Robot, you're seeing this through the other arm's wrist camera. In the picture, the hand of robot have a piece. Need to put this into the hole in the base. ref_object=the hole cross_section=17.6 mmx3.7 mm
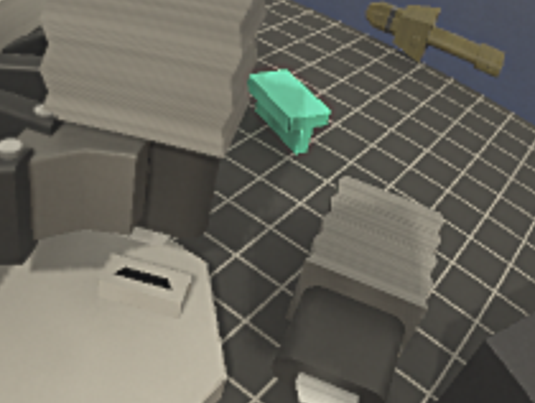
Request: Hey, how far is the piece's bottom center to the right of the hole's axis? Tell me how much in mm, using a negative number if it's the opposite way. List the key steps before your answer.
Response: Bottom at (138, 237), hole at (144, 277)
Gap along the axis ≈ 22.9 mm
Pushed straight in, it lands at (136, 297)
Its miss has a component of 7.5 px to the left
Scale that way ≈ 3.65 px/mm
Offset = 7.5 / 3.65 = 2.1 mm
=> -2.1

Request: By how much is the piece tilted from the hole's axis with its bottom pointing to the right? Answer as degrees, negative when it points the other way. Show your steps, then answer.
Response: Bottom at (138, 237)
50 mm back along its center line: (156, 42)
If it were straight, that would be at (146, 52)
The difference has a component of 9.9 px to the right
At about 5.23 px/mm, that's 9.9 / 5.23 = 1.9 mm
Its upper end leans asin(1.9 / 50) = 2° that way, so its bottom points to the left
=> -2

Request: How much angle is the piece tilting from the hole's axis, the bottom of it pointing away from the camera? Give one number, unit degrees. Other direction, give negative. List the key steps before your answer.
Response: If it were straight, the piece would be seen about 45° from end-on
It's seen about 50° from end-on
Its upper end leans 50 - 45 = 5° further from the camera, so its bottom points nearer to the camera
=> -5

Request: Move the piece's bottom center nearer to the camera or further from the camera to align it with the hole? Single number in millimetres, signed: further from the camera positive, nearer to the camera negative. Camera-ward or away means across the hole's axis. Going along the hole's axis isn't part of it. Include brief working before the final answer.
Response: Bottom at (138, 237), hole at (144, 277)
Gap along the axis ≈ 22.9 mm
Pushed straight in, it lands at (136, 297)
Its miss has a component of 20.0 px nearer to the camera
Scale that way ≈ 2.8 px/mm
Offset = 20.0 / 2.8 = 7.1 mm
=> 7.1

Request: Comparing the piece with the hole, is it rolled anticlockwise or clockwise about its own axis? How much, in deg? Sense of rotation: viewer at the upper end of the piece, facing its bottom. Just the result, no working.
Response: 0°

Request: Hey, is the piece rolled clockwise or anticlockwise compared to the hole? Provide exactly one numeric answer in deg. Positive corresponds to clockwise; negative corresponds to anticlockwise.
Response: 0
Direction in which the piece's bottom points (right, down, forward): [-0.10, 0.71, 0.70]
